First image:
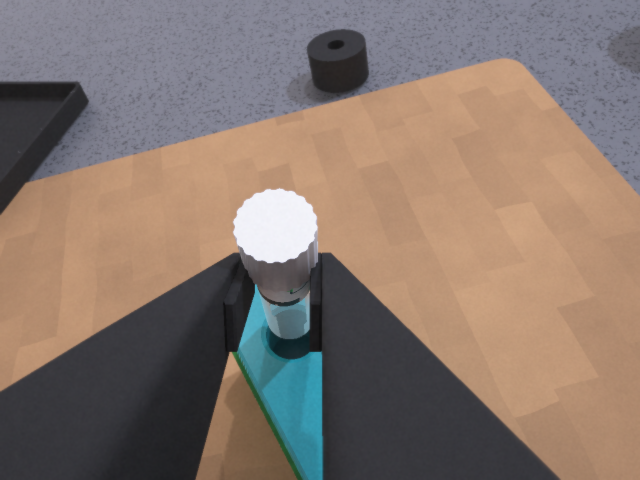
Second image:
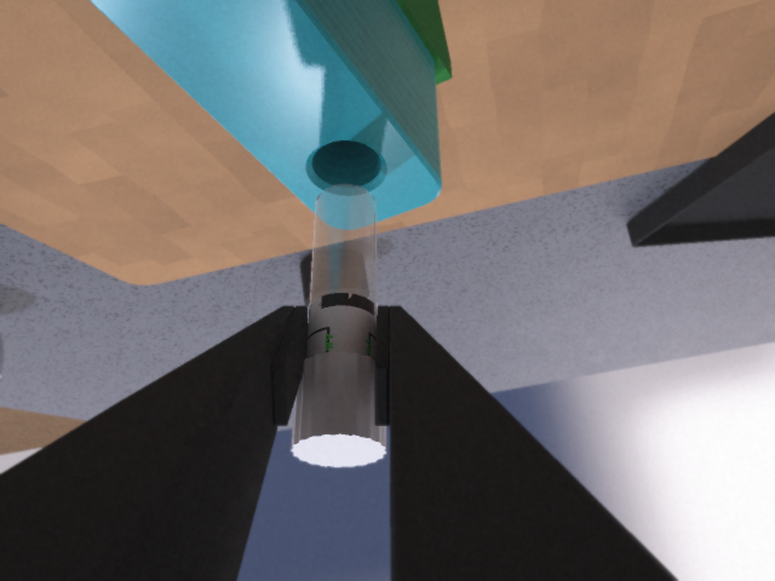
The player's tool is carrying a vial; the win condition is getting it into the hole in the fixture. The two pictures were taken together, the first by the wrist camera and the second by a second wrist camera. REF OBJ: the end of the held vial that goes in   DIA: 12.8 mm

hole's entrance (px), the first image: [291, 332]
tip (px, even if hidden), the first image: [290, 317]
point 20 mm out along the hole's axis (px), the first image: [288, 308]
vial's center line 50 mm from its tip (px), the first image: [276, 234]
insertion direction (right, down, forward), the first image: [0.00, 0.45, 0.89]
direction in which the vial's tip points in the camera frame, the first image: [0.01, 0.44, 0.90]
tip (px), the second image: [346, 201]
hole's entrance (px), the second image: [346, 169]
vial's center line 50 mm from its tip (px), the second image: [339, 428]
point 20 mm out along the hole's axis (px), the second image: [343, 246]
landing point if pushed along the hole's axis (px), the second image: [347, 175]
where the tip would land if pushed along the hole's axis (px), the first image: [291, 325]
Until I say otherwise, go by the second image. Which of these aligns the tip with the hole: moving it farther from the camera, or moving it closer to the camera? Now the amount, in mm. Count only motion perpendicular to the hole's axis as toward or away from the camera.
closer, 1.9 mm
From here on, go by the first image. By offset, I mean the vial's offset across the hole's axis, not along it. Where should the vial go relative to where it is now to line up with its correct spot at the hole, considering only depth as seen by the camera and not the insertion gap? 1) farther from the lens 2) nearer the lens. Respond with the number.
2
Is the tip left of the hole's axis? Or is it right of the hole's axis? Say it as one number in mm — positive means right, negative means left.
0.3
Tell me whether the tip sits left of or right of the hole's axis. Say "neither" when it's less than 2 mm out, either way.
neither
